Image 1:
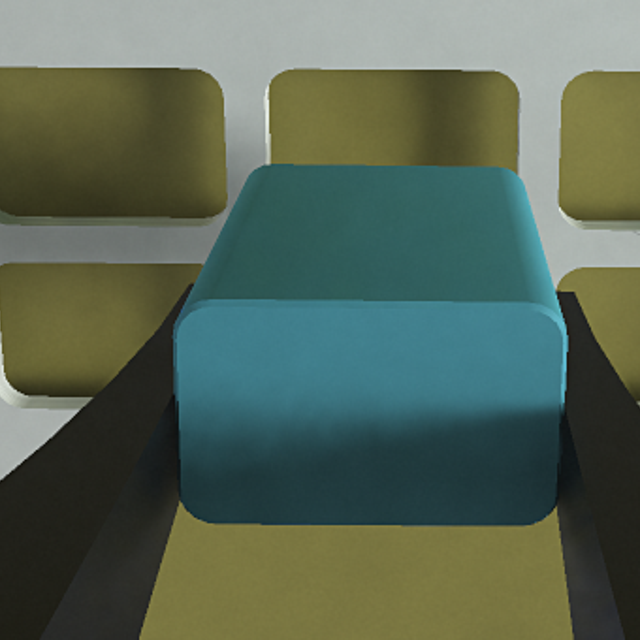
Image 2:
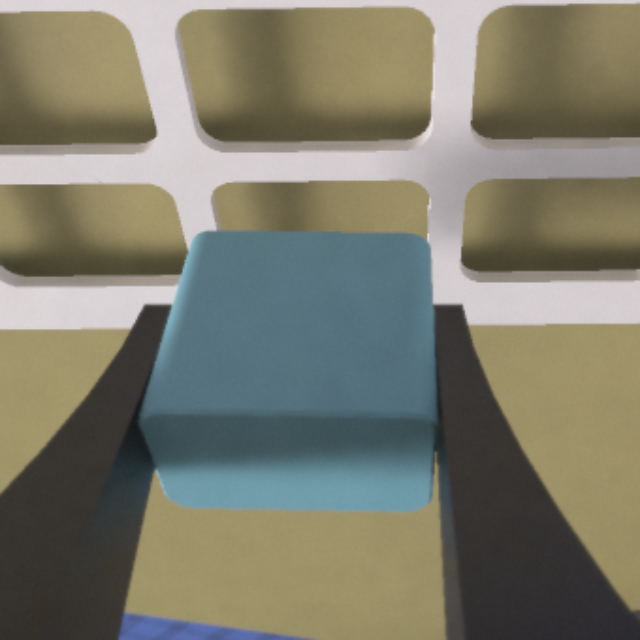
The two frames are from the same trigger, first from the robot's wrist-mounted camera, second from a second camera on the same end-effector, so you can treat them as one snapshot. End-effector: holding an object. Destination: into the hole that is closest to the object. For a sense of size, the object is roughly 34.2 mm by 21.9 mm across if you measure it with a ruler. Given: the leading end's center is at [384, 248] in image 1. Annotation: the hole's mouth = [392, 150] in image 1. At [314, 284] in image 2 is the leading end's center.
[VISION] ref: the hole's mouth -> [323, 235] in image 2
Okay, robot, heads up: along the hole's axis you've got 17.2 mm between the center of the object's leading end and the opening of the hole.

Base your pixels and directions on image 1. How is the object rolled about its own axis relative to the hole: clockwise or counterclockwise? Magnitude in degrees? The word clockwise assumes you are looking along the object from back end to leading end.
Clockwise, 1°

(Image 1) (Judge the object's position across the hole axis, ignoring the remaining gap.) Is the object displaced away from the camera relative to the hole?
Yes

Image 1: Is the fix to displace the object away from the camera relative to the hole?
No

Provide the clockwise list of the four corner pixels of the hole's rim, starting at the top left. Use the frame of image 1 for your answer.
[263, 68], [520, 70], [517, 229], [268, 227]

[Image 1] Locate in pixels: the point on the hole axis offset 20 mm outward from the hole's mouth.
[383, 213]

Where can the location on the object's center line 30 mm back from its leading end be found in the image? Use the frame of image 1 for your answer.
[370, 415]

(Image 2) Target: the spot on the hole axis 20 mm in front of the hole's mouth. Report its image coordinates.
[315, 324]

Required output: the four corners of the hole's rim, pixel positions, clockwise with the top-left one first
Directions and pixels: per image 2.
[206, 182], [430, 179], [427, 283], [228, 285]

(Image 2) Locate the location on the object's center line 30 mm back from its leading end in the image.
[293, 463]

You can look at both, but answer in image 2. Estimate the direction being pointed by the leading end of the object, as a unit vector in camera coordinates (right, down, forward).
[0.02, -0.68, 0.73]

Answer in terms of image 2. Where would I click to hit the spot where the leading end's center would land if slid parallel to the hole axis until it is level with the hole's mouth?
[321, 209]

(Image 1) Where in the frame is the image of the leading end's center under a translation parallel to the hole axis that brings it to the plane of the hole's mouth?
[392, 189]

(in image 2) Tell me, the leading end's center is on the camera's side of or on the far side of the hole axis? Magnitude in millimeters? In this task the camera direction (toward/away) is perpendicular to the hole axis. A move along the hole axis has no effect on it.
Camera's side, 5.8 mm

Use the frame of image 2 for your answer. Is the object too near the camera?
Yes
